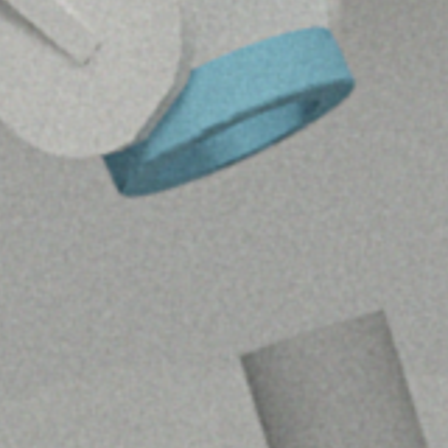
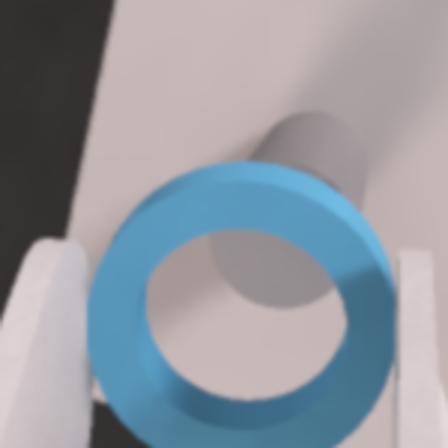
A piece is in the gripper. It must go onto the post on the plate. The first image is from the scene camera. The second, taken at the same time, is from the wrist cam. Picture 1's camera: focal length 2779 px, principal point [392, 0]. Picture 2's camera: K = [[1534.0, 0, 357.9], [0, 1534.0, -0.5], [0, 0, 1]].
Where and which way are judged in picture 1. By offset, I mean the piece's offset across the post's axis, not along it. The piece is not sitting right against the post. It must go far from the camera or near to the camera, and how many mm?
Near to the camera, by 2.1 mm.
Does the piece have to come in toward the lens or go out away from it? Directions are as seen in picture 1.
in
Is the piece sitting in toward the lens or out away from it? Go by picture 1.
out
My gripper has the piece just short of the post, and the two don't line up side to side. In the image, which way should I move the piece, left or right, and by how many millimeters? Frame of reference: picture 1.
Right, 1.1 mm
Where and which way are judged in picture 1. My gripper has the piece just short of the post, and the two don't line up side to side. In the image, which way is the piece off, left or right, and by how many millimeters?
Left, 1.1 mm
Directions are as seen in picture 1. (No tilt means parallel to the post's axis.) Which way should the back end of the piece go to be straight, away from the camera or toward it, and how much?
Toward the camera, 3 degrees.
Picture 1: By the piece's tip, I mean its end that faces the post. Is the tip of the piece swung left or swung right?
It's swung right.
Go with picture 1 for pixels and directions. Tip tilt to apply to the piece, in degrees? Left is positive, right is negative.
+7°
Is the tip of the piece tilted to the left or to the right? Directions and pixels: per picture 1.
The tip is tilted to the right.
